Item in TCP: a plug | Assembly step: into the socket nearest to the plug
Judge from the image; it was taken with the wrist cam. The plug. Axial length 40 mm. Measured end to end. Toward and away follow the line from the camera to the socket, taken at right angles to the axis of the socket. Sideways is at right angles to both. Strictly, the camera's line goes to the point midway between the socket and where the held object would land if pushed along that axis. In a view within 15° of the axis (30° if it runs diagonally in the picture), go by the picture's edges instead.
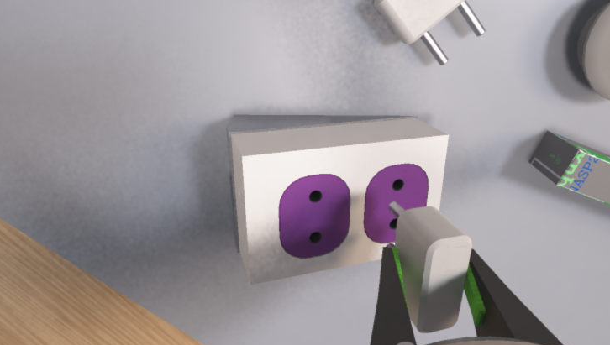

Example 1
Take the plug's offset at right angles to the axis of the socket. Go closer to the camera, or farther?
Farther.

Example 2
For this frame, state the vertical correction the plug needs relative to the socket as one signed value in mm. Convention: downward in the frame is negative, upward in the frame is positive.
+8 mm

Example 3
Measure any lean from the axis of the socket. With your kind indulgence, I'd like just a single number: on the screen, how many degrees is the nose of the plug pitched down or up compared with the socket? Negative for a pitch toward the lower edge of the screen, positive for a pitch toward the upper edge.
+2°

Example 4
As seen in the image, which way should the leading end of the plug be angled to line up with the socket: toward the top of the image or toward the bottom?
bottom
